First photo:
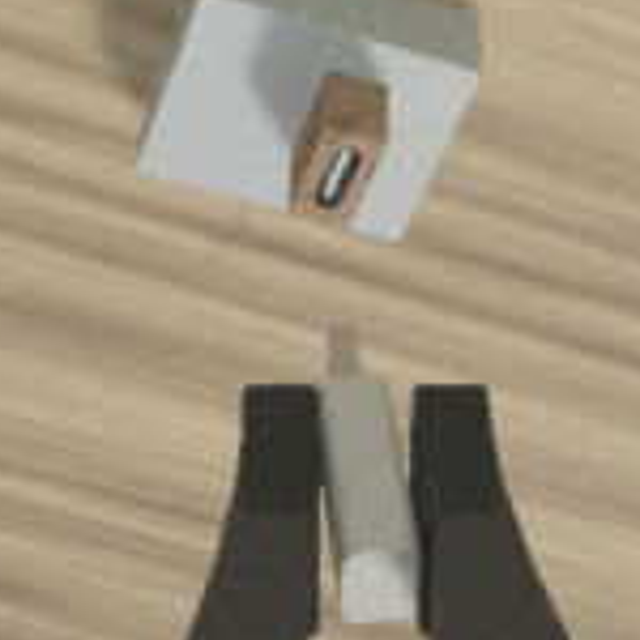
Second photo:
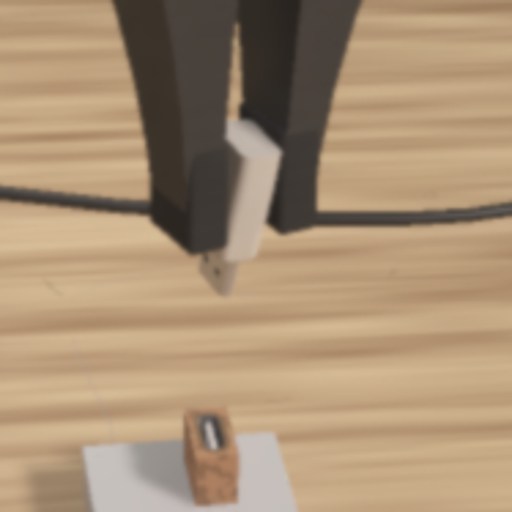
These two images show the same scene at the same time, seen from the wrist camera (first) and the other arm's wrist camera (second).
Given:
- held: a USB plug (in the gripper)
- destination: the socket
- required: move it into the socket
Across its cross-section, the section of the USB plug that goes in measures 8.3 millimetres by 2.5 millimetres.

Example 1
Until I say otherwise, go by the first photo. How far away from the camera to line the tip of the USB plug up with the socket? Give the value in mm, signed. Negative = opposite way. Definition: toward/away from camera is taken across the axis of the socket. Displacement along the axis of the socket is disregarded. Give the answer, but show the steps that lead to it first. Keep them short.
The first photo: tip at [340, 350], socket at [337, 178]
The second photo: tip at [214, 282], socket at [211, 432]
Let g be the gap along the axis, d the offset away from the first photo's camera, and s the offset to the right in the first photo
s ≈ 0.8 mm
In the first photo it looks 15.8 mm out along the axis: 0.65 g + 0.76 d = 15.8
In the second photo it looks 22.3 mm out along the axis: 0.8 g - 0.53 d + 0.28 s = 22.3
Solving: g = 26.4 mm, d = -1.8 mm
Answer: +1.8
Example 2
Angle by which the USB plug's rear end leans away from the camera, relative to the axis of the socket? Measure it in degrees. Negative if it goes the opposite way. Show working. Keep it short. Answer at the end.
If it were straight, the USB plug would be seen about 46° from end-on
It's seen about 51° from end-on
Its rear end leans 51 - 46 = 5° away from the camera, so its tip points towards the camera
Answer: +5
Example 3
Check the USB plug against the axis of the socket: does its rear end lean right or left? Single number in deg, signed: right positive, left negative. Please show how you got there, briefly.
Tip at [340, 350]
20 mm back along its center line: [372, 536]
If it were straight, that would be at [335, 526]
The difference has a component of 37.3 px right
At about 11.94 px/mm, that's 37.3 / 11.94 = 3.1 mm
Its rear end leans asin(3.1 / 20) = 9° that way, so its tip points left
Answer: +9
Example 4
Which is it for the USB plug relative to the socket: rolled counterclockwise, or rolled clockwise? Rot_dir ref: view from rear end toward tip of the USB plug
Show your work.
Across its tip, its midline runs from [326, 351] to [353, 348]
Matched to the socket, that would run from [327, 348] to [352, 351]
So it's rolled about 19° counterclockwise
Answer: counterclockwise
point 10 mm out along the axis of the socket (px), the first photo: [335, 243]
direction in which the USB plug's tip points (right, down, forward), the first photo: [-0.13, -0.61, 0.78]
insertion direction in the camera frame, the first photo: [0.02, -0.55, 0.83]
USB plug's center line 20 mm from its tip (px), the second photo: [241, 167]
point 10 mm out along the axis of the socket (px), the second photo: [212, 379]
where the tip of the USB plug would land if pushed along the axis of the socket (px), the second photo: [210, 424]
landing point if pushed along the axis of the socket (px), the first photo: [345, 165]
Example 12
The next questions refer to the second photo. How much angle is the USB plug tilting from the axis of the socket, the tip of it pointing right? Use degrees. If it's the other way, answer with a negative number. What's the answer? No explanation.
-10
